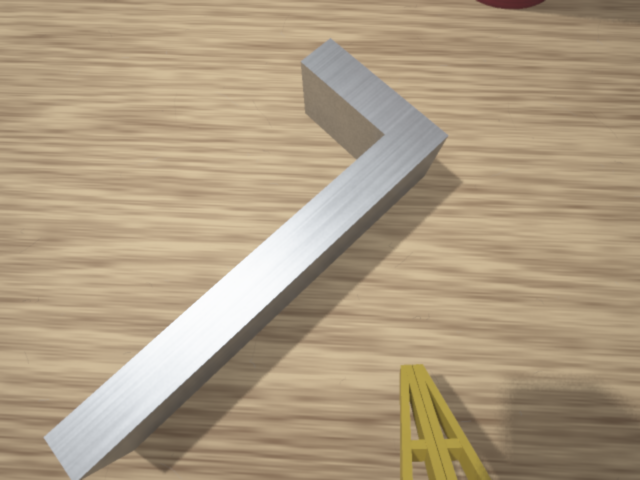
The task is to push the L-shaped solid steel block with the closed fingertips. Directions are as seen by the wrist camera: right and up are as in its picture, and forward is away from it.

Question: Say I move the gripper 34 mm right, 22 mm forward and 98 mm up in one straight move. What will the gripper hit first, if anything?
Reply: Nothing

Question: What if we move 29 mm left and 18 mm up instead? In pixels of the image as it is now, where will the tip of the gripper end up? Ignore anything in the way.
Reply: (314, 310)

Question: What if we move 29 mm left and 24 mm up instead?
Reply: (316, 289)

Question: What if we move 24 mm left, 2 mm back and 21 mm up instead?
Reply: (333, 300)

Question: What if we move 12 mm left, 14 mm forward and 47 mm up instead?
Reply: (365, 218)

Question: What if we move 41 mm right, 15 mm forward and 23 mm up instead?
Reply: (517, 286)

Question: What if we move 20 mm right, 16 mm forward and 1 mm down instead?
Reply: (457, 356)
